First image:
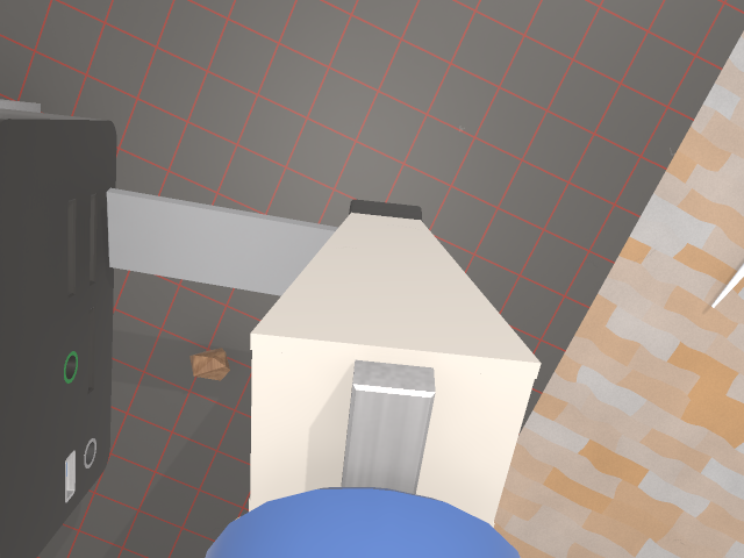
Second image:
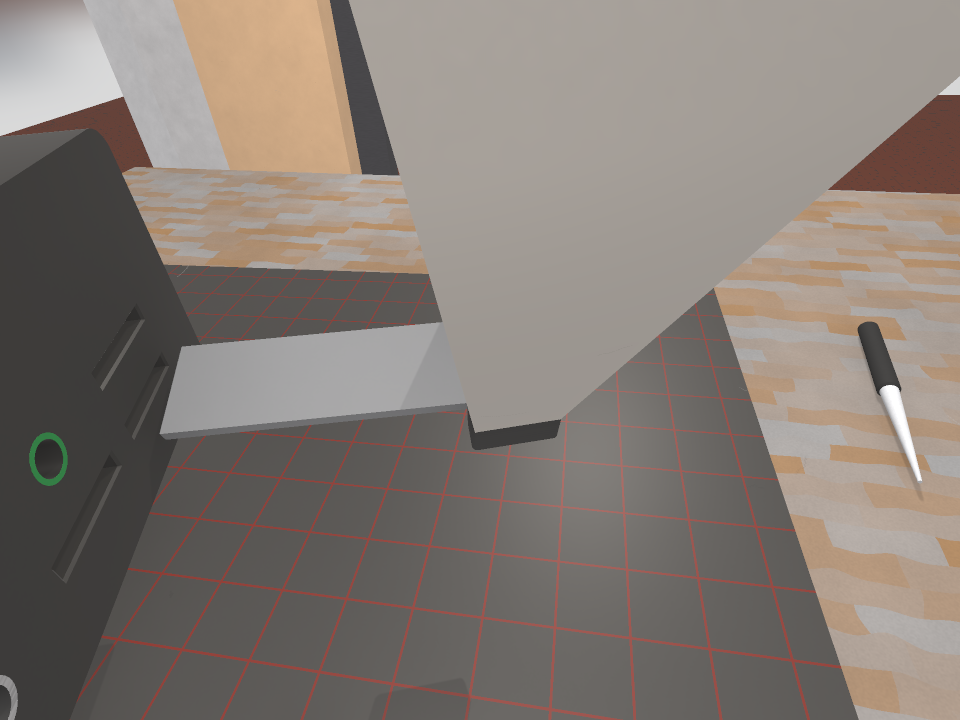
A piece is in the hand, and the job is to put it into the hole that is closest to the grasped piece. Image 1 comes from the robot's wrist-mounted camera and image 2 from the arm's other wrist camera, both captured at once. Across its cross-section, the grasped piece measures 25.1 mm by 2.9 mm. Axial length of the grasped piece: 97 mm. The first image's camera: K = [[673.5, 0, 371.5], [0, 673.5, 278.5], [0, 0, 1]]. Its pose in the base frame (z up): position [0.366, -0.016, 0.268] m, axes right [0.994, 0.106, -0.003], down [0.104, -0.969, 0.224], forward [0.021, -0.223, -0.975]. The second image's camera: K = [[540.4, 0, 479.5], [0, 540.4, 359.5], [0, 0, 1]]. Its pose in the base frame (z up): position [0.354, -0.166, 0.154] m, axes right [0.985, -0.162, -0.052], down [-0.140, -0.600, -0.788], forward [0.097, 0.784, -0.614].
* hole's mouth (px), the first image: (93, 240)
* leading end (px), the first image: (109, 228)
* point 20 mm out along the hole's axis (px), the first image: (161, 247)
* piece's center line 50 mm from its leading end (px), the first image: (276, 256)
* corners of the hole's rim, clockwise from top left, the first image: (91, 196), (96, 195), (95, 281), (90, 284)
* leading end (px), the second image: (173, 391)
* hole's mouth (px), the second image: (148, 392)
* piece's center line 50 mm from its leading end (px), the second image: (376, 371)
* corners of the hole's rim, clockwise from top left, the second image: (161, 354), (167, 365), (133, 436), (126, 425)
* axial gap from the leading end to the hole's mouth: 3.5 mm
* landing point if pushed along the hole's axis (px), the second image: (158, 393)
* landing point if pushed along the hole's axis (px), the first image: (97, 227)
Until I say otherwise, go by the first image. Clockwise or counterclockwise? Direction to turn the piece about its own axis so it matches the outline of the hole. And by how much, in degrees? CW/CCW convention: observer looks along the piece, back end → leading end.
clockwise, 18°
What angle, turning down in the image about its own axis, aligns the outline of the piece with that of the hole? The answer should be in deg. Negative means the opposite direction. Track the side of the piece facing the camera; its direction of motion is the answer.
-18
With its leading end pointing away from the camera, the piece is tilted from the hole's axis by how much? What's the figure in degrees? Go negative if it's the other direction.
-1
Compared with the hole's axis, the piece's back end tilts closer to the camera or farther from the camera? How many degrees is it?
farther, 1°
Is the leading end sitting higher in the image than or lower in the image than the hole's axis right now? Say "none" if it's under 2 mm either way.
higher
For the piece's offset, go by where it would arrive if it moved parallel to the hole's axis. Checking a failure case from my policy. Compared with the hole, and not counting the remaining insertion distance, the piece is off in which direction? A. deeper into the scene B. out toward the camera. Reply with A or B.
A
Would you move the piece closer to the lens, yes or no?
Yes
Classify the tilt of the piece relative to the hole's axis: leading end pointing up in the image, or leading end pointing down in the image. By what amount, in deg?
up, 4°
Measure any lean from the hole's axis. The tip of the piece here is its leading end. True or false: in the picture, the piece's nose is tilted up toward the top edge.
True
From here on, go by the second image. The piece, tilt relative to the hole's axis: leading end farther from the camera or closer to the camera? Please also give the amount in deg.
farther, 3°
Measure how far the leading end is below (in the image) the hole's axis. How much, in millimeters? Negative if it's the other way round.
+0.5
